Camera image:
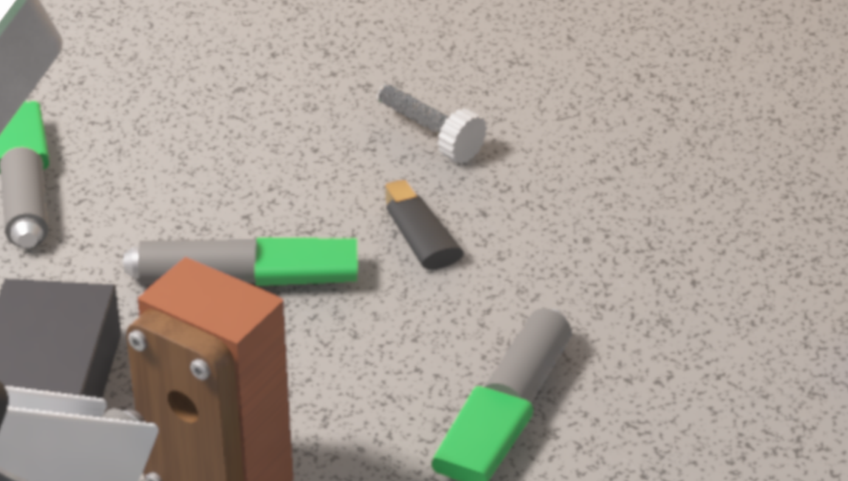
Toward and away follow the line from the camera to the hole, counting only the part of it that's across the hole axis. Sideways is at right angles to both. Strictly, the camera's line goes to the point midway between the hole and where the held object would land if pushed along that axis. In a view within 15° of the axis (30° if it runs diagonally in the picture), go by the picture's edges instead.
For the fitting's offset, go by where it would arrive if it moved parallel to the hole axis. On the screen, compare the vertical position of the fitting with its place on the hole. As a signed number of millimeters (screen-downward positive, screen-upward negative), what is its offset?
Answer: -6.1 mm
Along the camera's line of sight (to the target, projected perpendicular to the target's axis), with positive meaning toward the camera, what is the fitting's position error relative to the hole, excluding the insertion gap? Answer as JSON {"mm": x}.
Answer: {"mm": -4.3}
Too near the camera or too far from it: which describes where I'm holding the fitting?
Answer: Too far from it.
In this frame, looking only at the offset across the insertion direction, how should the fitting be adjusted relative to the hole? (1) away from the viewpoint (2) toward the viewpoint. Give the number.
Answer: 2
